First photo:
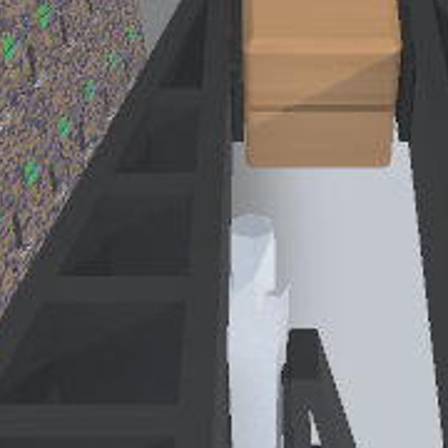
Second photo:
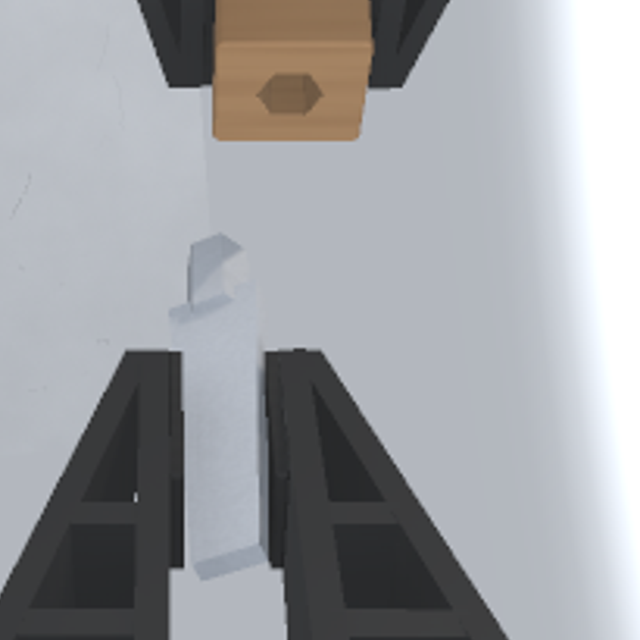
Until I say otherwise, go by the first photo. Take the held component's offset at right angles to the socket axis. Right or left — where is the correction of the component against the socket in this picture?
Right
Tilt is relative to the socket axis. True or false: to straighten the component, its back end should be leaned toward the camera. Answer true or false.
false
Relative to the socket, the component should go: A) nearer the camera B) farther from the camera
A
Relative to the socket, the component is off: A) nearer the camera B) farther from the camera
B
